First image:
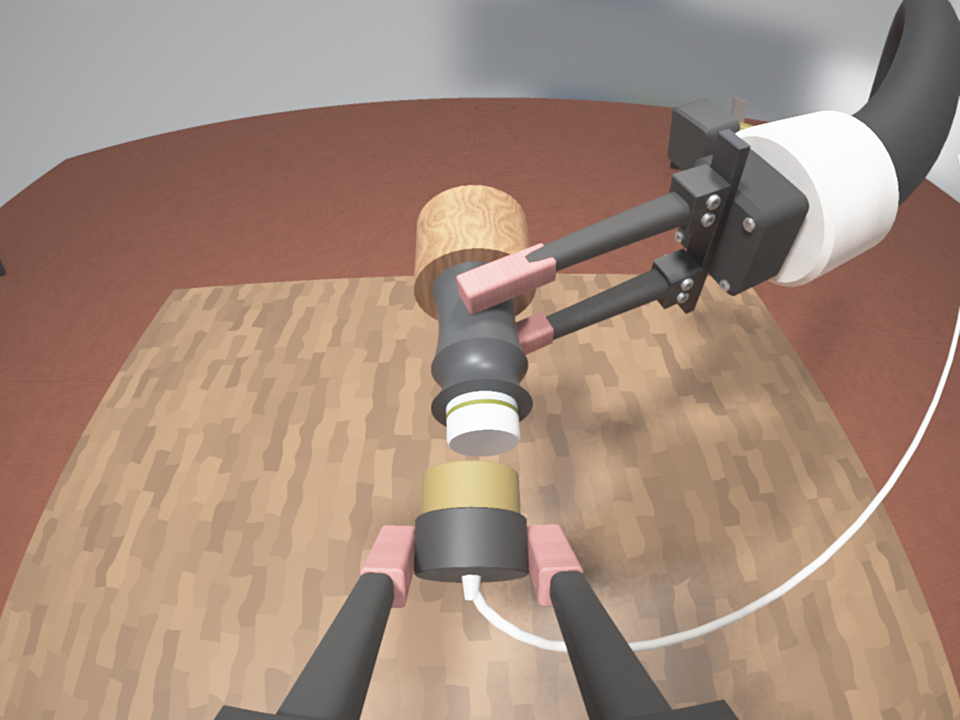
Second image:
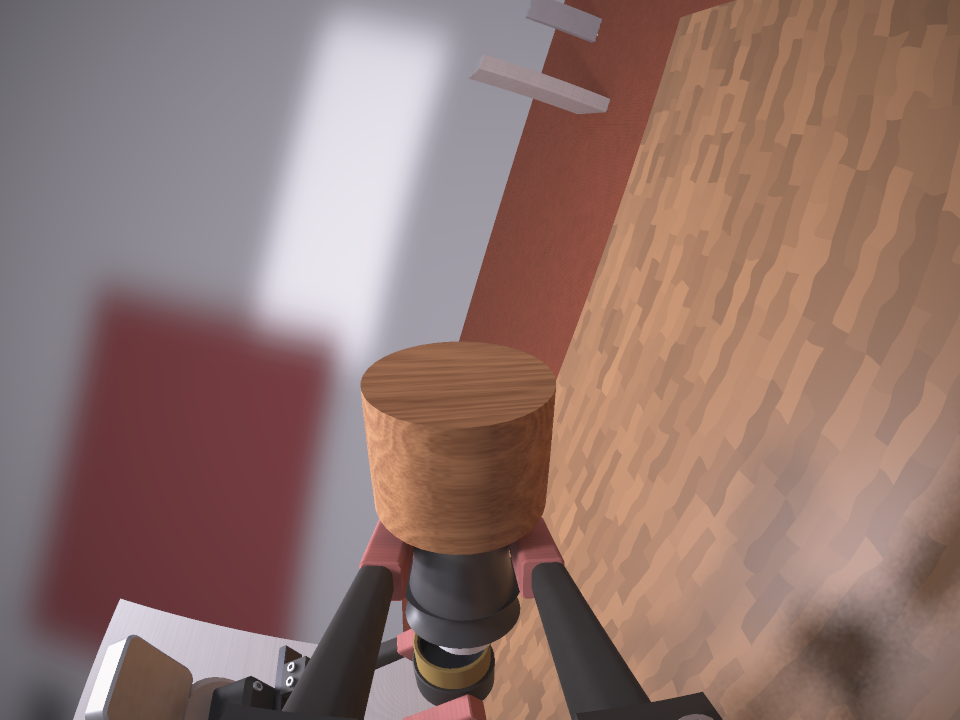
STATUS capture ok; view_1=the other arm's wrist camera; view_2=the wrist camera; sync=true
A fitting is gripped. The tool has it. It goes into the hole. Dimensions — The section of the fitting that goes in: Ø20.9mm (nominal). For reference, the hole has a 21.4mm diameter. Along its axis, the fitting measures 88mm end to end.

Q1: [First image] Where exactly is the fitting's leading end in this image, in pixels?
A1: (483, 443)
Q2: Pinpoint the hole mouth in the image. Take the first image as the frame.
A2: (470, 476)
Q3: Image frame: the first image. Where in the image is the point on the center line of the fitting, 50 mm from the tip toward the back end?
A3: (476, 305)
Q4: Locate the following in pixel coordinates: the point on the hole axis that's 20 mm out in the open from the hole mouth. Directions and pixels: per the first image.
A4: (470, 410)
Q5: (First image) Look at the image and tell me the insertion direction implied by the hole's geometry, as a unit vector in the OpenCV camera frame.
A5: [0.02, 0.85, -0.52]
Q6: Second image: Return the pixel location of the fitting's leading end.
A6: (463, 630)
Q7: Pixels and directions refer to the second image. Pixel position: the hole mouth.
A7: (451, 640)
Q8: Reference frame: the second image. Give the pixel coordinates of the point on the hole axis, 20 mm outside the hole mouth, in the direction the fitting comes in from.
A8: (448, 605)
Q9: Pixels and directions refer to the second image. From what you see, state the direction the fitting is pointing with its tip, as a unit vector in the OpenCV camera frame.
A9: [-0.01, 0.92, 0.40]
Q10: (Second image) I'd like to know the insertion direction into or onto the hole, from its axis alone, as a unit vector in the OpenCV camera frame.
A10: [0.00, 0.90, 0.43]
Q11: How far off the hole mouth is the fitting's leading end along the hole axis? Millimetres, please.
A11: 11 mm
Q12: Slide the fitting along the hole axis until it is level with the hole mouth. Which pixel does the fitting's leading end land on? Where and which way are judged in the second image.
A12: (464, 648)
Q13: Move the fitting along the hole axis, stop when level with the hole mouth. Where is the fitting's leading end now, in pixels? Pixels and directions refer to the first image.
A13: (484, 480)
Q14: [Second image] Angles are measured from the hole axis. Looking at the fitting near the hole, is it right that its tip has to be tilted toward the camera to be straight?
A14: No
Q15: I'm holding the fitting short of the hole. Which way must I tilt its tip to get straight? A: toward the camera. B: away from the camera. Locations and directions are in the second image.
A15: B
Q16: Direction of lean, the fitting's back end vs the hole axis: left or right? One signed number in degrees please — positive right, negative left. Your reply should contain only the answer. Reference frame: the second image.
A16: 0.9
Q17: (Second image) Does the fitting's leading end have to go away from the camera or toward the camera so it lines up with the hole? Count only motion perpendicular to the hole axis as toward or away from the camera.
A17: away
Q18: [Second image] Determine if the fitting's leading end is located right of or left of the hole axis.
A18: right
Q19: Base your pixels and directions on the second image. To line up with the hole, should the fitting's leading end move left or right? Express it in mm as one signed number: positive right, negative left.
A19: -4
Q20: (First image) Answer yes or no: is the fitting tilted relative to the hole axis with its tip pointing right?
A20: yes
